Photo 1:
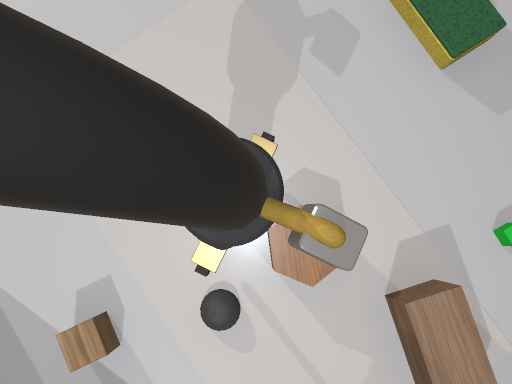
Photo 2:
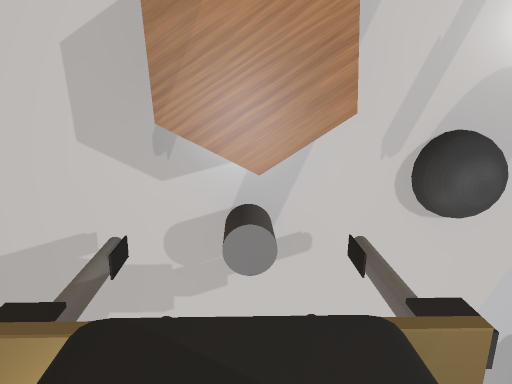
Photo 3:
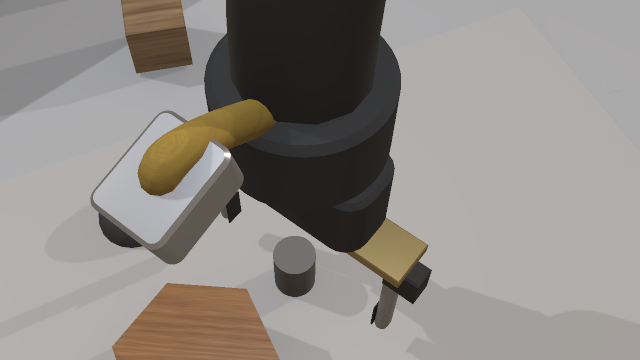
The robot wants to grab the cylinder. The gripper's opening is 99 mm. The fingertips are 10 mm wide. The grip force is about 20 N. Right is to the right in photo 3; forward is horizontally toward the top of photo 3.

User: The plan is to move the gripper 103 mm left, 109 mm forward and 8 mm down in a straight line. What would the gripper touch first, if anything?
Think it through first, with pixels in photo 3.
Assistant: Path of the gripper's tip: (303, 265) to (144, 115)
Height above the table: 20 mm to 12 mm
After 45 mm, a finger hits the cylinder at (314, 259).
Answer: The cylinder
